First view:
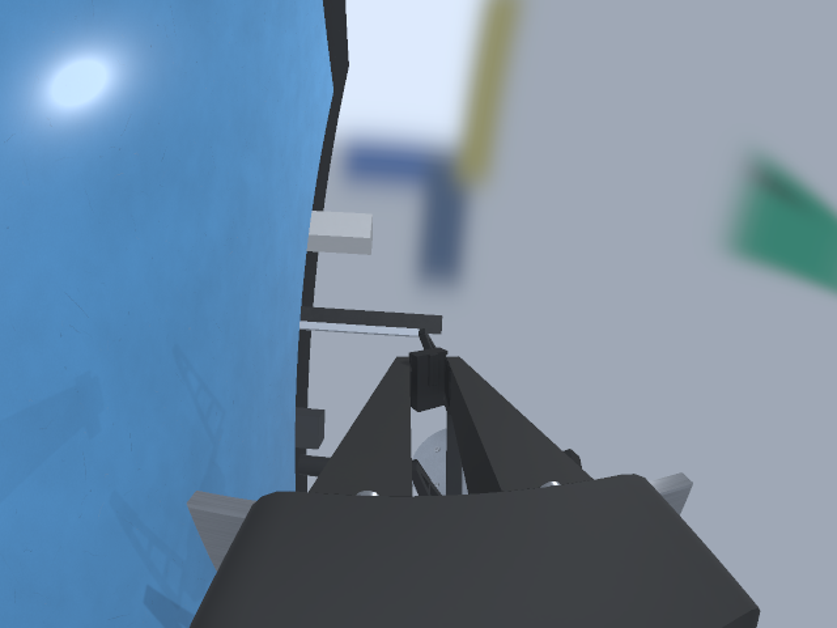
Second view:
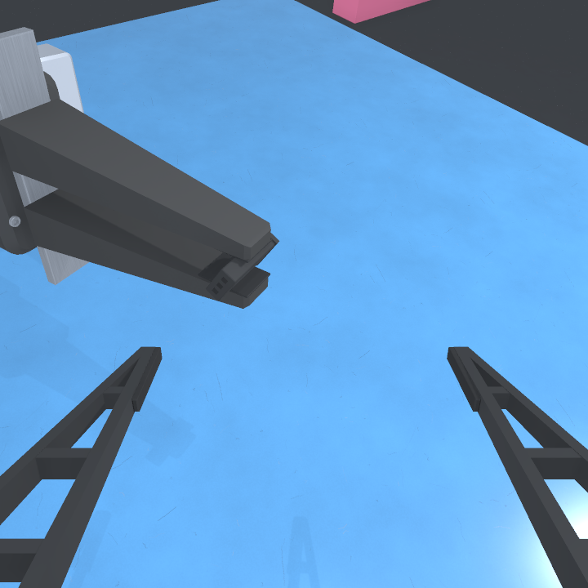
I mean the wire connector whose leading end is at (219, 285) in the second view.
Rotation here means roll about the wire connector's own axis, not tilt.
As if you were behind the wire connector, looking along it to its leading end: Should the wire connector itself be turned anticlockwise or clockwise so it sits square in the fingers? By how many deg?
Clockwise, 30°

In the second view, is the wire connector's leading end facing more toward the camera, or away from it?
Toward

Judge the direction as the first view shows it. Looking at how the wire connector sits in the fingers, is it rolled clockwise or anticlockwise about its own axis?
Anticlockwise

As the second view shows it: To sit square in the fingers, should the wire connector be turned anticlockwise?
Yes
